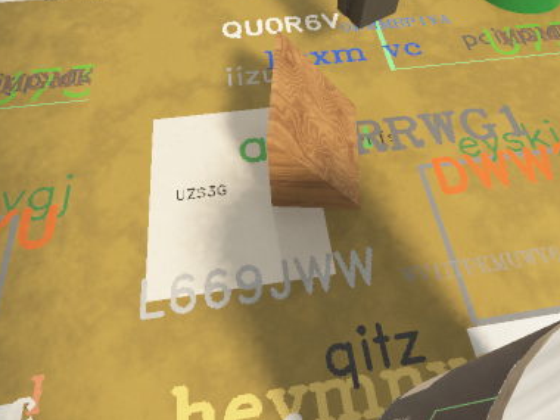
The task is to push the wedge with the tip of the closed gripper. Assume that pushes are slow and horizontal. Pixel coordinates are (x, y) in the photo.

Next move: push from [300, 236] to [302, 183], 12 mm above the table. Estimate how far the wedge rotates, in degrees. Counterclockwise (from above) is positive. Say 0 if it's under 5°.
0

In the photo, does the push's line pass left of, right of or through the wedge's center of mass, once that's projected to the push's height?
Through it

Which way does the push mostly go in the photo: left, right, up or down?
up
